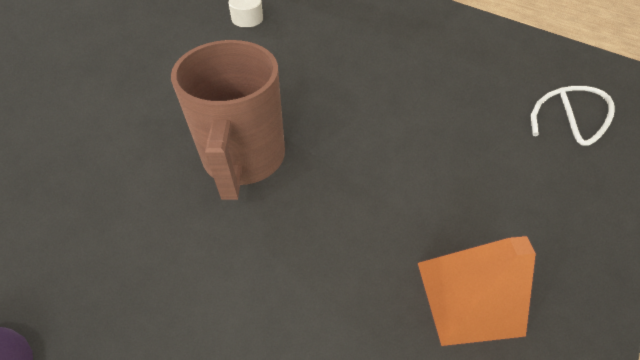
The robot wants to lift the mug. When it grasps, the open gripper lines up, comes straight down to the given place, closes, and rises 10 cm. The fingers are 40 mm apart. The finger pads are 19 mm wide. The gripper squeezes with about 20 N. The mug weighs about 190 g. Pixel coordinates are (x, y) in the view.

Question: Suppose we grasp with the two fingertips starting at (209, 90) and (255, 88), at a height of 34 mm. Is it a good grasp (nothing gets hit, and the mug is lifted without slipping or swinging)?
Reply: No
